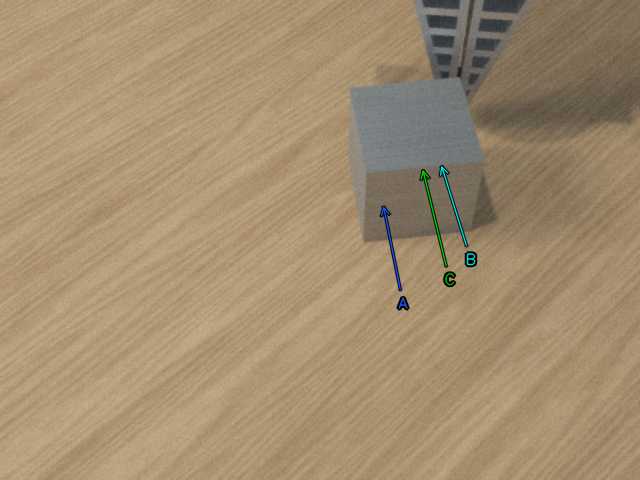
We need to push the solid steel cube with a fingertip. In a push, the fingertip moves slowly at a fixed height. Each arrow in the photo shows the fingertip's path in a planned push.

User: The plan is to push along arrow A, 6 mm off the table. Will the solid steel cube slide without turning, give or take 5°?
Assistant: No.
